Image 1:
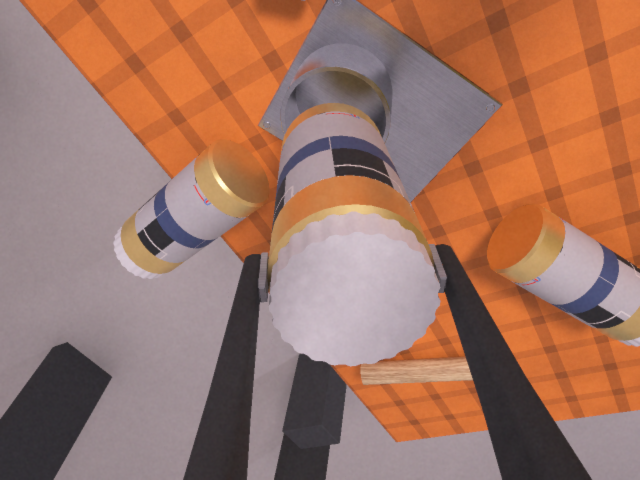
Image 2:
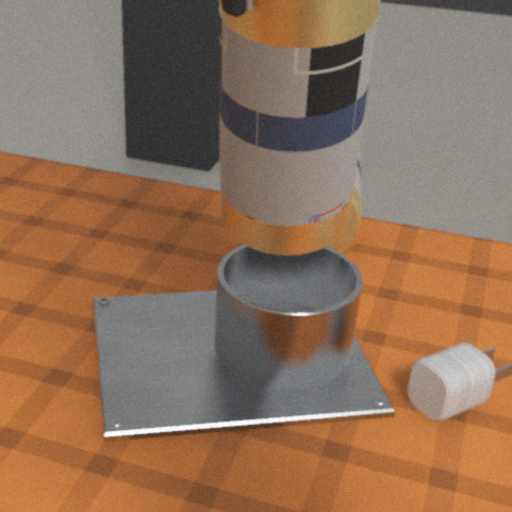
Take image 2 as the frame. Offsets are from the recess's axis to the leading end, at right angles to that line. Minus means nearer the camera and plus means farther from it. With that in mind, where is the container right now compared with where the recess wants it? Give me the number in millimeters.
+1 mm

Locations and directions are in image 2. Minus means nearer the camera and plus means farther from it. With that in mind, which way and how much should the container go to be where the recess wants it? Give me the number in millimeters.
-1 mm

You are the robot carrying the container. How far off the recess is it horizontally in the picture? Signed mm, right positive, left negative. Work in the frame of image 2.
-5 mm

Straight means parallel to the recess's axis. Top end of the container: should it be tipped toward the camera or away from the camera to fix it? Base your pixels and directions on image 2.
away

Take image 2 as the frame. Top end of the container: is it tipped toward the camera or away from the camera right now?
toward
